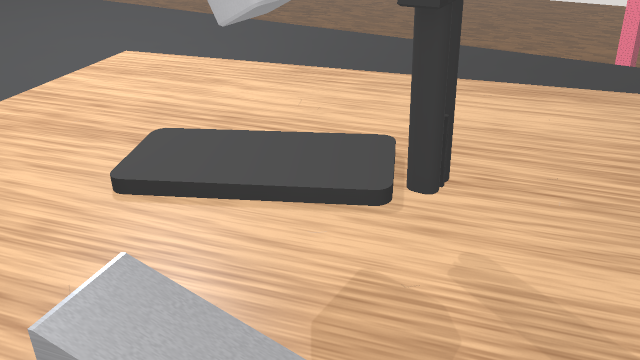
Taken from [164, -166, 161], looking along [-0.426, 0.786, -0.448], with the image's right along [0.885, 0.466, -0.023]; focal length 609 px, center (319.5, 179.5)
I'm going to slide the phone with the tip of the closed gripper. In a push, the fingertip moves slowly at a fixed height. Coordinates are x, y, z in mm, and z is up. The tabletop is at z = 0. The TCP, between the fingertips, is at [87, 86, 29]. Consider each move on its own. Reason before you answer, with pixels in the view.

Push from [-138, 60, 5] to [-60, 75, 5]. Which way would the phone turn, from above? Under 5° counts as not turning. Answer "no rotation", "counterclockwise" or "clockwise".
Center of mass: [259, 162]
Path: [62, 164] to [177, 178]
Looking along the push, its line passes 33 mm right of the center of mass.
Pushing on the right turns it counterclockwise.
Answer: counterclockwise

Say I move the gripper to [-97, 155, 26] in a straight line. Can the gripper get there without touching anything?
Path of the gripper's tip: [428, 183] to [207, 95]
Height above the table: 29 mm to 26 mm
Nothing is in the way.
Answer: Yes

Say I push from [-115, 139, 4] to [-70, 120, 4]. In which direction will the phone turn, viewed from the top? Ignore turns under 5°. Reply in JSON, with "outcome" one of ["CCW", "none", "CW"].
Center of mass: [259, 162]
Path: [175, 127] to [210, 148]
Looking along the push, its line passes 11 mm right of the center of mass.
Pushing on the right turns it counterclockwise.
Answer: {"outcome": "CCW"}

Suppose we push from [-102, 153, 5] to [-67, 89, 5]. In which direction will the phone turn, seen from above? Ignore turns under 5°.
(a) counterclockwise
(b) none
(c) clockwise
Center of mass: [259, 162]
Path: [202, 123] to [183, 167]
Looking along the push, its line passes 46 mm right of the center of mass.
Pushing on the right turns it counterclockwise.
Answer: a

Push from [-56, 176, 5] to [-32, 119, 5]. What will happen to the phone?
Center of mass: [259, 162]
Path: [274, 122] to [260, 158]
Looking along the push, its line passes 1 mm right of the center of mass.
That leaves almost no lever to turn it.
Answer: It slides along with almost no turn.

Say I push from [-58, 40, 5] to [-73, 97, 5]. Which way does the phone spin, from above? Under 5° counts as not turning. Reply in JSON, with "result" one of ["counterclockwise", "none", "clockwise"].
Center of mass: [259, 162]
Path: [138, 205] to [184, 159]
Looking along the push, its line passes 48 mm left of the center of mass.
Pushing on the left turns it clockwise.
Answer: {"result": "clockwise"}

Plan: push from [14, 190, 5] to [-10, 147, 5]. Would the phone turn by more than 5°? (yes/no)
Center of mass: [259, 162]
Path: [373, 129] to [311, 146]
Looking along the push, its line passes 1 mm right of the center of mass.
The fingertip meets that side 49° from head-on, so it slides along it, and the force ends up left of the center of mass.
That turns it clockwise.
Answer: yes

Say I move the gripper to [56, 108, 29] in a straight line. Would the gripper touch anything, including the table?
Path of the gripper's tip: [428, 183] to [385, 154]
Height above the table: 29 mm to 29 mm
Nothing is in the way.
Answer: No
